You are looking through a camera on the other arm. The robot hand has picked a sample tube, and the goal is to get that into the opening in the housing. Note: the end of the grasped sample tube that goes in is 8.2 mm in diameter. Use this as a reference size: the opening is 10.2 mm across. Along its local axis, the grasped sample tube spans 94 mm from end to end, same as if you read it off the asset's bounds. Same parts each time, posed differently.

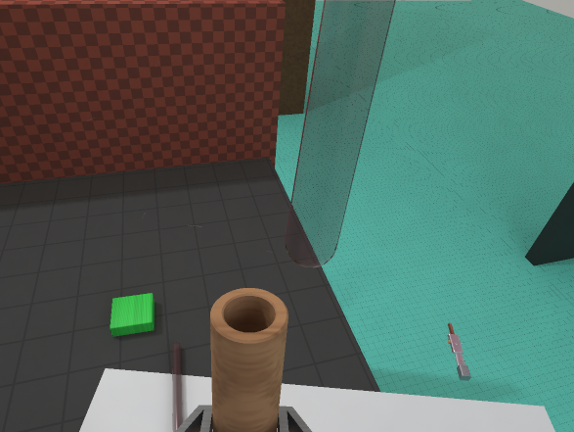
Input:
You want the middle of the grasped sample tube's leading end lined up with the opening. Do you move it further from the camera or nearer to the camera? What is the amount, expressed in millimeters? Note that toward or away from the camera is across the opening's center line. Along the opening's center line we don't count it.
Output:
further, 5.8 mm
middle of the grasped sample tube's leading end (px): (306, 262)
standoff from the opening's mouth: 17.0 mm

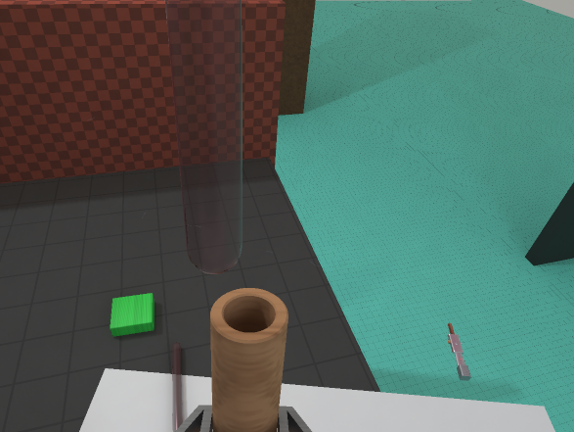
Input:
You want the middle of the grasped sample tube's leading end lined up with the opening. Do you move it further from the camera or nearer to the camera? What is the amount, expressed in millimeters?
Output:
further, 7.9 mm
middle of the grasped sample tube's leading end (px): (215, 267)
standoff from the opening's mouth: 16.6 mm

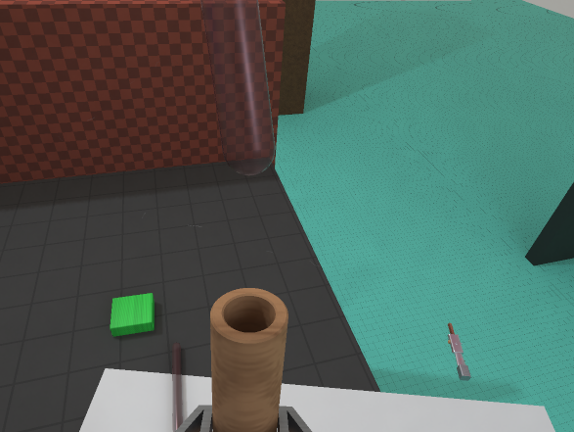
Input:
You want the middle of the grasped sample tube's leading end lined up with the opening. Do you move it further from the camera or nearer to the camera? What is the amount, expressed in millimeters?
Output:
further, 0.2 mm
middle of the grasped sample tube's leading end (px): (252, 174)
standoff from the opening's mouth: 29.0 mm

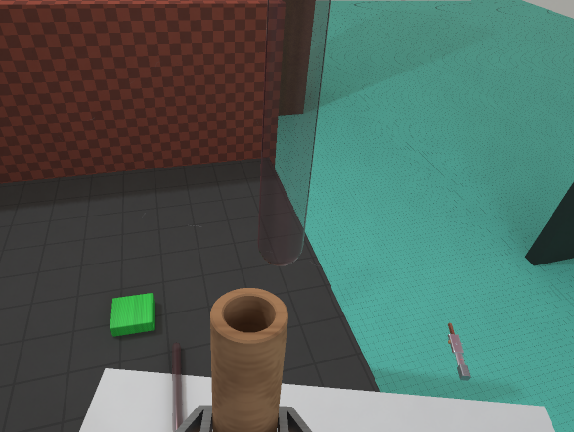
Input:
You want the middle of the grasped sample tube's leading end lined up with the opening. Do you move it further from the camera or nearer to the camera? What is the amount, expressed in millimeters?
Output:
nearer, 2.0 mm
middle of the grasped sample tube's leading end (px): (279, 260)
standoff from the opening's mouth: 11.1 mm

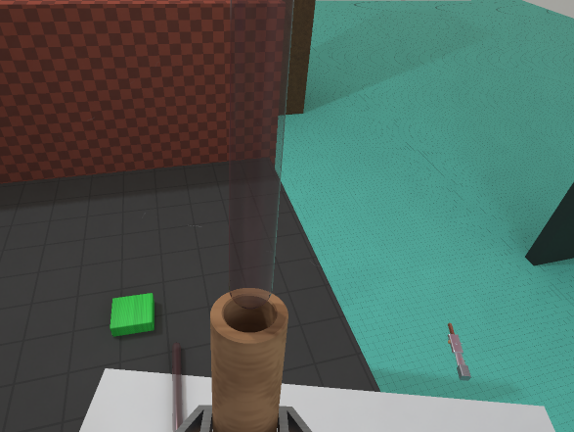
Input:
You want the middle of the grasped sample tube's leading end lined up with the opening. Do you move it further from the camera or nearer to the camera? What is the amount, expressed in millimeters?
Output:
0.0 mm
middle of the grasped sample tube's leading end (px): (250, 302)
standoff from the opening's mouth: 2.3 mm

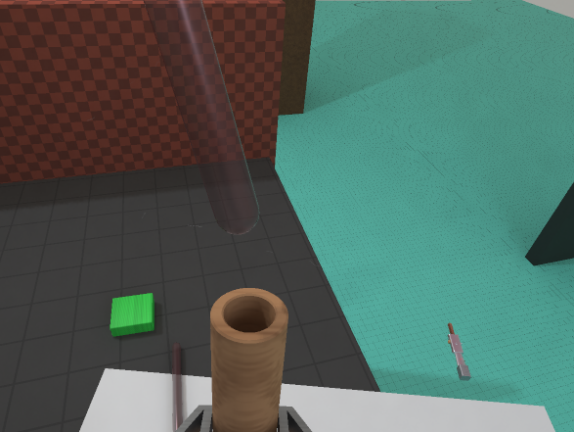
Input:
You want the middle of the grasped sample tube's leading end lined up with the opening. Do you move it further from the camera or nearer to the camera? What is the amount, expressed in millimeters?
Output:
nearer, 5.3 mm
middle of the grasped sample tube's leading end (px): (242, 231)
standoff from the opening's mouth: 15.0 mm

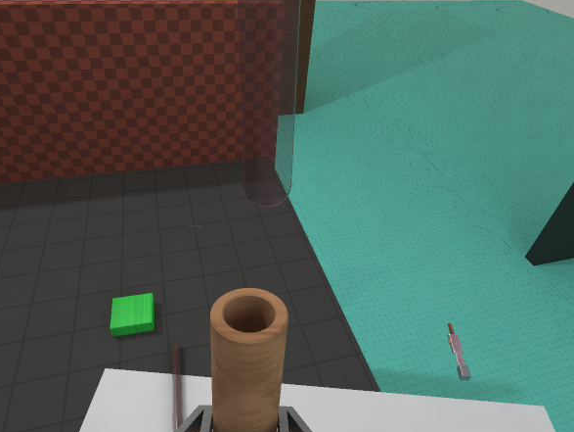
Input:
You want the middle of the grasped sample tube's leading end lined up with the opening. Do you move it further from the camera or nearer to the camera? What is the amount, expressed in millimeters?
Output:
nearer, 4.1 mm
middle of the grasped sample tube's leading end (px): (267, 202)
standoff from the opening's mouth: 22.0 mm

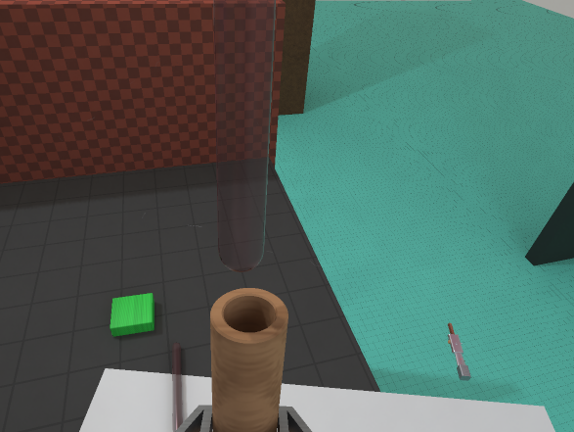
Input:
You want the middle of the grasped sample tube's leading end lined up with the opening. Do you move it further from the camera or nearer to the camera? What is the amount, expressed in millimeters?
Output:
nearer, 1.2 mm
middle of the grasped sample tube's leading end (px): (240, 267)
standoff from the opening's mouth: 9.8 mm
